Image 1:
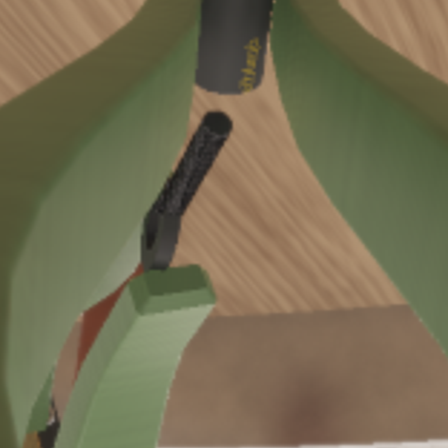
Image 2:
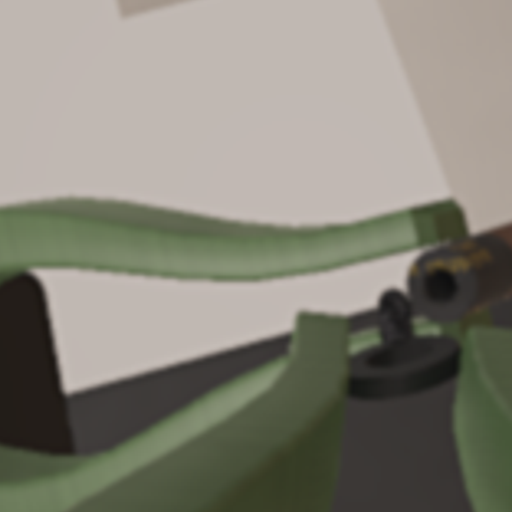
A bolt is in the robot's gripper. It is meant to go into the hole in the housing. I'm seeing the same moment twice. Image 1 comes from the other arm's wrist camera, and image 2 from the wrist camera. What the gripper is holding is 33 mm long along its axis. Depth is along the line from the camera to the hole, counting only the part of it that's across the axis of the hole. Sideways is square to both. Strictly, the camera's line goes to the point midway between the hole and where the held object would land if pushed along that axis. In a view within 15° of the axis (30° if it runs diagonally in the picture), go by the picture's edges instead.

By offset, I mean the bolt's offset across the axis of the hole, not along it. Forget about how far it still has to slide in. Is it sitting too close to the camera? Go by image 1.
Yes
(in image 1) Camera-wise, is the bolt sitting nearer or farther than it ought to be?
nearer
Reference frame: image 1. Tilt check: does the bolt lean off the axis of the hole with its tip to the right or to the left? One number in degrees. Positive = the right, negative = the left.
13
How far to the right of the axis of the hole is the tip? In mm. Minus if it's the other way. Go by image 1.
-0.1
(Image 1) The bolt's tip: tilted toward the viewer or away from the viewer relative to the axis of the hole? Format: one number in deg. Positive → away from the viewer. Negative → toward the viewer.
-23
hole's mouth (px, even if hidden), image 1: (224,77)
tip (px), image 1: (218,122)
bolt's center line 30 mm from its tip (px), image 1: (153,239)
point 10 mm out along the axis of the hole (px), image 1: (216,145)
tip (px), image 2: (393,302)
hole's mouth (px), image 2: (440,286)
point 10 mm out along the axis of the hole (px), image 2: (408,298)
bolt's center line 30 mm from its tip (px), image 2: (402,377)
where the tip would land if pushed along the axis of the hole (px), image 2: (404,298)
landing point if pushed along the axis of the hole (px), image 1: (221,97)
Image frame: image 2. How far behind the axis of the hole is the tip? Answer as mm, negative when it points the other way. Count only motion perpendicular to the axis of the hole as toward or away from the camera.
5.1
